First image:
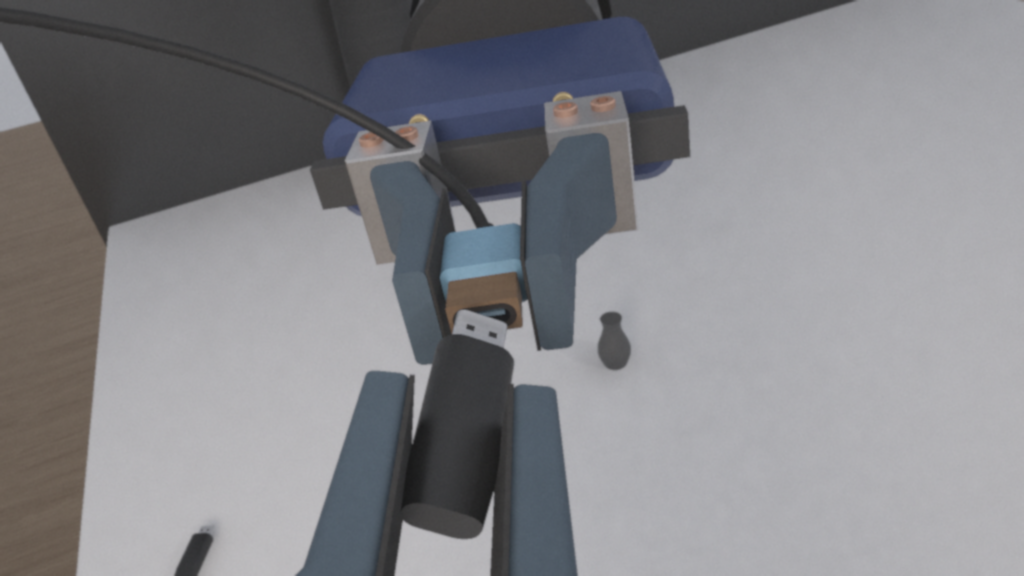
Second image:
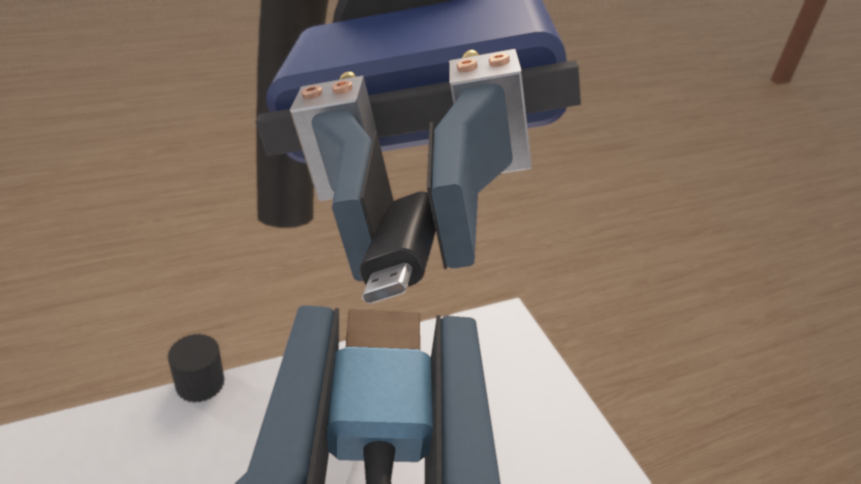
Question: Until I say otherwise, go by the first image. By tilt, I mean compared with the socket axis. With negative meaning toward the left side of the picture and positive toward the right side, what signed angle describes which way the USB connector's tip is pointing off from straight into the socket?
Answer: +7.4°
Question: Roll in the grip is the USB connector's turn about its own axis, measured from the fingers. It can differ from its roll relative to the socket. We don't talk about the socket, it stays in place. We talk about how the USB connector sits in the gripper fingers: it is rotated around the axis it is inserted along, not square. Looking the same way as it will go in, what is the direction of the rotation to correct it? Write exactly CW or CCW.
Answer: CCW
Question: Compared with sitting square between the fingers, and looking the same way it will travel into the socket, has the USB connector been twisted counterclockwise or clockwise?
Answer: clockwise
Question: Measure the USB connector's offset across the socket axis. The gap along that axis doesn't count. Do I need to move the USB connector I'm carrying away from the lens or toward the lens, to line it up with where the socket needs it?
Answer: I need to move it away from the lens.
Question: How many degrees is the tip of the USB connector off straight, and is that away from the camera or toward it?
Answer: 14.3°, toward the camera
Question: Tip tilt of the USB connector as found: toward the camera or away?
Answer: As found, the tip is tilted 14.3° toward the camera.
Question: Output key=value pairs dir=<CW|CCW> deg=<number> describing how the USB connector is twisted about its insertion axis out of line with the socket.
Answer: dir=CW deg=29.8
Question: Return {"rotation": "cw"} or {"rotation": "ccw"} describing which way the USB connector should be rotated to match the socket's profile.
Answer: {"rotation": "ccw"}
